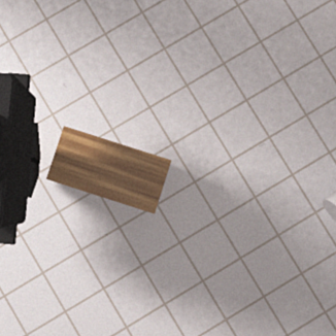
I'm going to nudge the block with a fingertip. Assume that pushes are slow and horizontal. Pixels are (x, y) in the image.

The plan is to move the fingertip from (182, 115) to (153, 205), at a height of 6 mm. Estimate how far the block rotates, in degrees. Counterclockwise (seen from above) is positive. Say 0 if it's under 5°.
-46
